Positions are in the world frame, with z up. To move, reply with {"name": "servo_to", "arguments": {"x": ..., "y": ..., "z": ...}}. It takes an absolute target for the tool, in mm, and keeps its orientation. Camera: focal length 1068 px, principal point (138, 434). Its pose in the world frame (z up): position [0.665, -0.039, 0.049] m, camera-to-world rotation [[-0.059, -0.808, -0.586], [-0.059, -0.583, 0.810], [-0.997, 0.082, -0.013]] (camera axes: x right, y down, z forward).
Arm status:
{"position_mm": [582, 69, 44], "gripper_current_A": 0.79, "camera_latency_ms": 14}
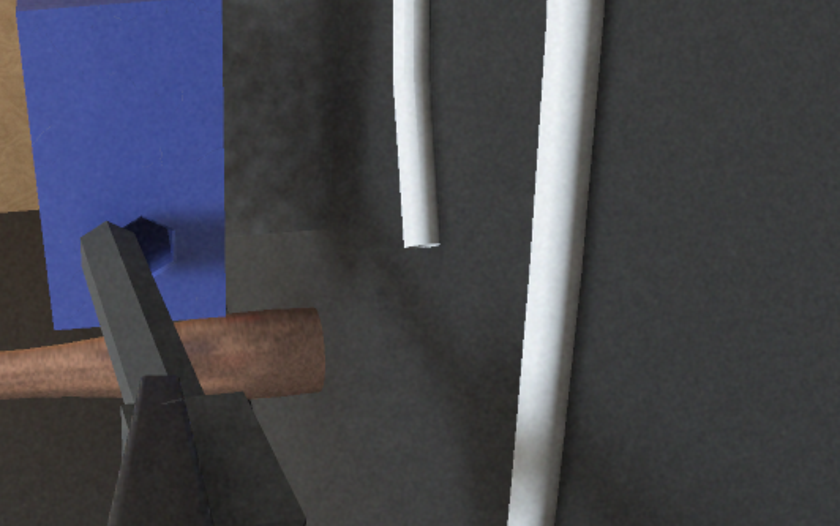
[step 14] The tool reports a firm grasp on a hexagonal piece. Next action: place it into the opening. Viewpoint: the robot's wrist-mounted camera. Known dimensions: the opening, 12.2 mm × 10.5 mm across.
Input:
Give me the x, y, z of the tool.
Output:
[582, 69, 44]
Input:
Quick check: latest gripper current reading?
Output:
0.79 A
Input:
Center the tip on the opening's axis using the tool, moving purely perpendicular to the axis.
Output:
{"name": "servo_to", "arguments": {"x": 580, "y": 69, "z": 37}}
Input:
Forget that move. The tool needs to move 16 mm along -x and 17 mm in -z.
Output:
{"name": "servo_to", "arguments": {"x": 566, "y": 69, "z": 27}}
